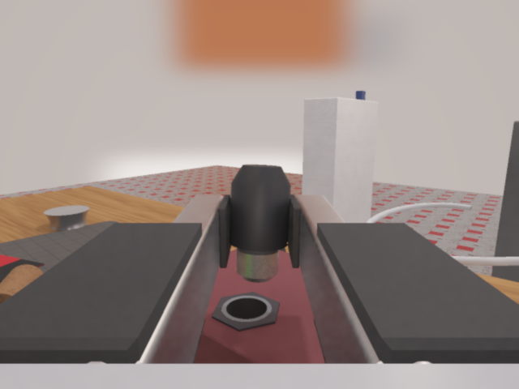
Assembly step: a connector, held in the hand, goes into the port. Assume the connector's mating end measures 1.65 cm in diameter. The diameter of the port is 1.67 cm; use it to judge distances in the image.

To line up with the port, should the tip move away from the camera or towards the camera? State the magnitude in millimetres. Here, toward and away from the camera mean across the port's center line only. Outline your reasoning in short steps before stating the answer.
Tip at [256, 276], port at [246, 307]
Gap along the axis ≈ 13.9 mm
Pushed straight in, it lands at [256, 309]
Its miss has a component of 1.2 px towards the camera
Scale that way ≈ 1.29 px/mm
Offset = 1.2 / 1.29 = 0.9 mm
Answer: away, 0.9 mm

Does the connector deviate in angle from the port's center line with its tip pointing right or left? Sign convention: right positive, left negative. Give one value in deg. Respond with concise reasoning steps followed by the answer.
Tip at [256, 276]
30 mm back along its center line: [260, 202]
If it were straight, that would be at [256, 203]
The difference has a component of 3.7 px right
At about 2.63 px/mm, that's 3.7 / 2.63 = 1.4 mm
Its top leans asin(1.4 / 30) = 3° that way, so its tip points left
Answer: -3

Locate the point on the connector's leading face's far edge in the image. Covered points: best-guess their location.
[256, 271]

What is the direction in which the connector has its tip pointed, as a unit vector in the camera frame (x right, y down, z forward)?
[-0.05, 0.99, 0.14]
